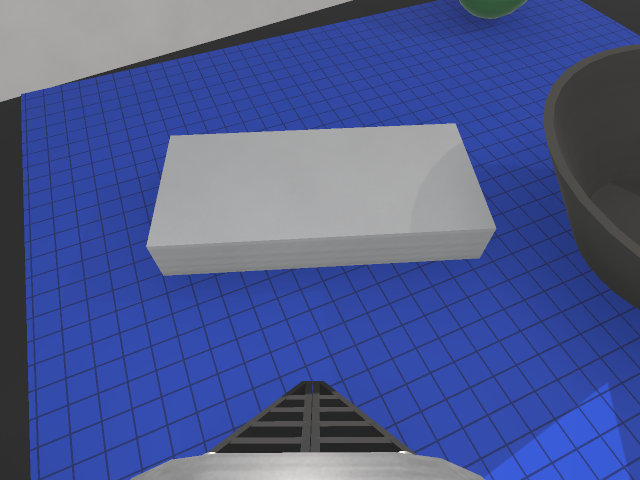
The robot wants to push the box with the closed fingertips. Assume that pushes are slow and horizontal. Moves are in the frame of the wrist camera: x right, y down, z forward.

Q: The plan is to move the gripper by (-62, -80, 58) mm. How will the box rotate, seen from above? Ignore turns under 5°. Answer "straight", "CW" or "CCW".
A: CW
